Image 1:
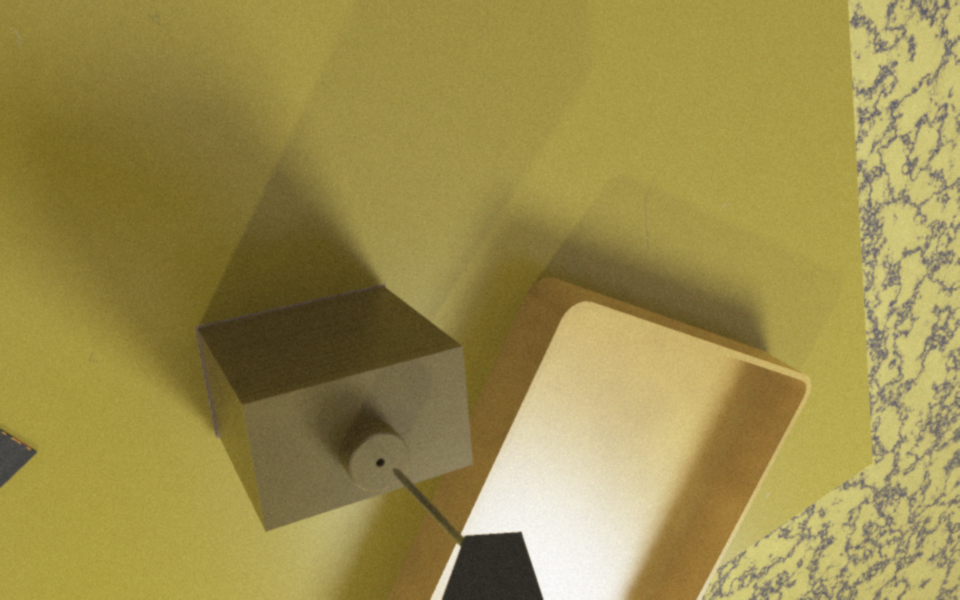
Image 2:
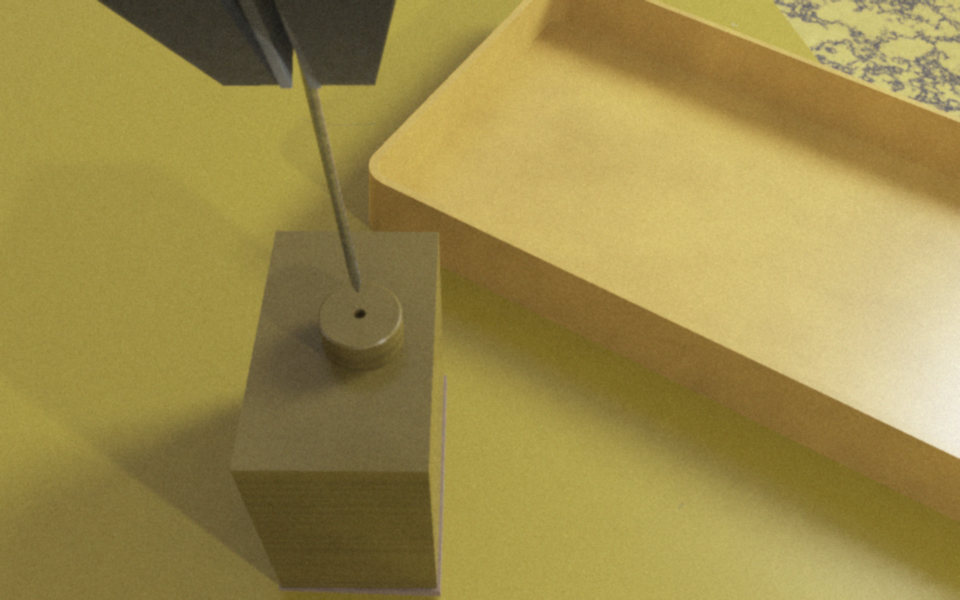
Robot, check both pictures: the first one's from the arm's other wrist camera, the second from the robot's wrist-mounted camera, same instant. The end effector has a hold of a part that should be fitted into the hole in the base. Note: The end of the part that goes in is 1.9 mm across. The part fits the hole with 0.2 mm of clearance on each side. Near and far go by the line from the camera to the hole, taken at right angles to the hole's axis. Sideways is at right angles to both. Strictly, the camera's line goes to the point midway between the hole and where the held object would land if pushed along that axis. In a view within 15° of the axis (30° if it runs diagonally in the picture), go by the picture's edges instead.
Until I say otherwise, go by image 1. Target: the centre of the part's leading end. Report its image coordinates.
(393, 468)

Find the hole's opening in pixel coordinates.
(380, 462)

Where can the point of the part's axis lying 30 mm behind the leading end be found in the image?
(446, 525)

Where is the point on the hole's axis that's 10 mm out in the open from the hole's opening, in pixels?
(395, 481)

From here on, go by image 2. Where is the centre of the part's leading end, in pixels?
(358, 292)

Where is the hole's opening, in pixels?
(359, 313)

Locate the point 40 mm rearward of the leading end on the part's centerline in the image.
(318, 121)

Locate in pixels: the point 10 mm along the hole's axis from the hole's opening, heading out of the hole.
(354, 279)

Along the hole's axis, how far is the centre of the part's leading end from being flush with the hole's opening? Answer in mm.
4.3 mm

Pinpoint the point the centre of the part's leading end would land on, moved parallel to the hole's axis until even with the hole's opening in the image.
(360, 306)

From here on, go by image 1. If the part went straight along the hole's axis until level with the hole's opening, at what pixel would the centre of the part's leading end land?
(386, 460)

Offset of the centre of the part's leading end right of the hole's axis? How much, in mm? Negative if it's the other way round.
+1.5

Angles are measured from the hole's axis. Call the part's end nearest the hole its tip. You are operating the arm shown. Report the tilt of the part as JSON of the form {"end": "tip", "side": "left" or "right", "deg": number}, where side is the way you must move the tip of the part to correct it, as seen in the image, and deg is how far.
{"end": "tip", "side": "right", "deg": 2}

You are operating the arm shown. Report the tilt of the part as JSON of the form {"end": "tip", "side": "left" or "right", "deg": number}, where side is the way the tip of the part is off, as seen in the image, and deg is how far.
{"end": "tip", "side": "left", "deg": 2}

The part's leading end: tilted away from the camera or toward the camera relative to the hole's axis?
Away
